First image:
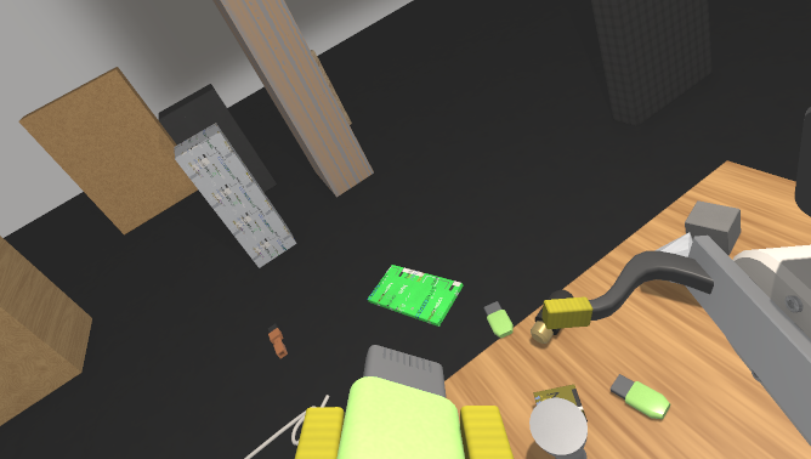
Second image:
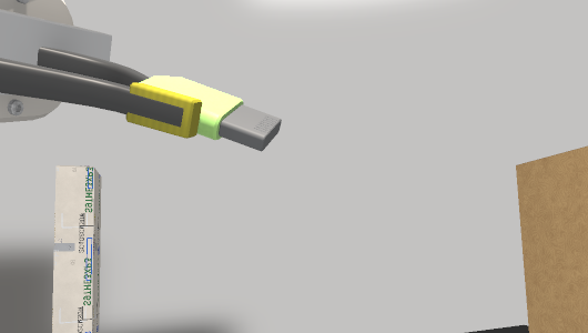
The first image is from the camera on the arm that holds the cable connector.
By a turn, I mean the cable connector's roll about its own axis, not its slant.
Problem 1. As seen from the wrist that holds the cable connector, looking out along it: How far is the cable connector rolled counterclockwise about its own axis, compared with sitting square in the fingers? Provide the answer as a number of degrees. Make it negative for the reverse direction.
-17.5
